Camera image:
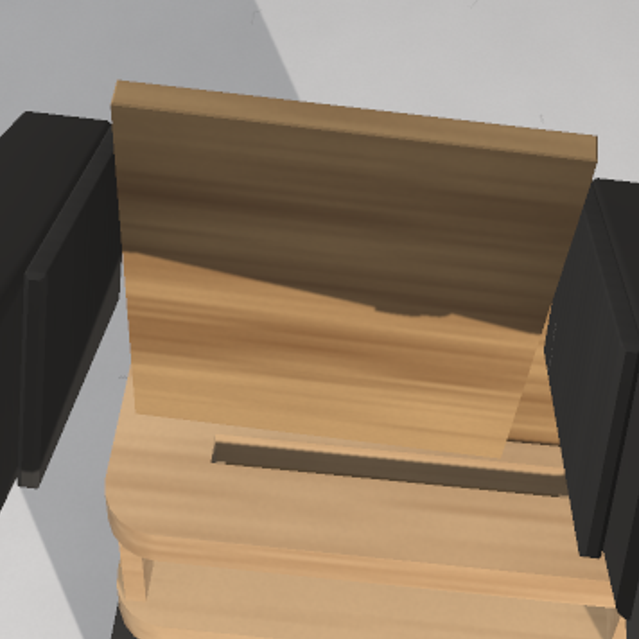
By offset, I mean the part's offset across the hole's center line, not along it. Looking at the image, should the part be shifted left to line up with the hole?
No
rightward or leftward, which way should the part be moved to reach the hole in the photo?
rightward
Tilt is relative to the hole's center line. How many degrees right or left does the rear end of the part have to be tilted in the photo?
2° left.
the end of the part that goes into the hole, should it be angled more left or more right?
right
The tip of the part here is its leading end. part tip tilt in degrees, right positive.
-2
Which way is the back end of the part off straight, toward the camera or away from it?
Toward the camera, by 5°.
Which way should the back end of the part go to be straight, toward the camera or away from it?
Away from the camera, by 5°.
